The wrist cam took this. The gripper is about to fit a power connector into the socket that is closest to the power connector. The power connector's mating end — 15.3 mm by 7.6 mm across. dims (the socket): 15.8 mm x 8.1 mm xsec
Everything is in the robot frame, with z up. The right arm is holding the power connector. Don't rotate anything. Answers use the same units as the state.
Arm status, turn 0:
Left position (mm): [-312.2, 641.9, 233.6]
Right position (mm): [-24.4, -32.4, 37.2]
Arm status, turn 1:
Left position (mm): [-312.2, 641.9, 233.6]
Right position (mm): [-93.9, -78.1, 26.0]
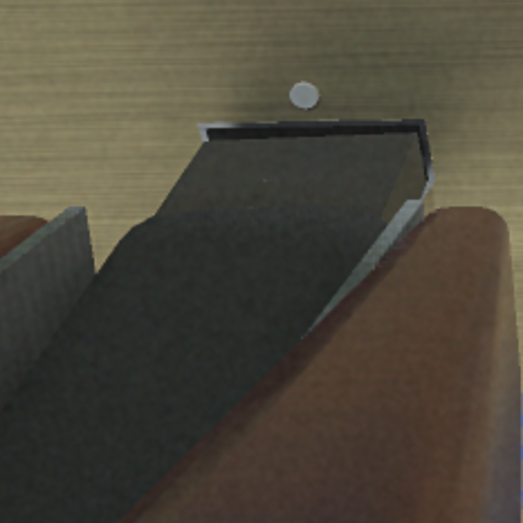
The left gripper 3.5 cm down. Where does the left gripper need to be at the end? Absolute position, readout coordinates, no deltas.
[-312.2, 641.9, 198.6]
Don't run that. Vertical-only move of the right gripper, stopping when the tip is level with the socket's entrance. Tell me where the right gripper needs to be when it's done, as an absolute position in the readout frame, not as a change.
[-93.9, -78.1, 24.3]
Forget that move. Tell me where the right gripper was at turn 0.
[-24.4, -32.4, 37.2]
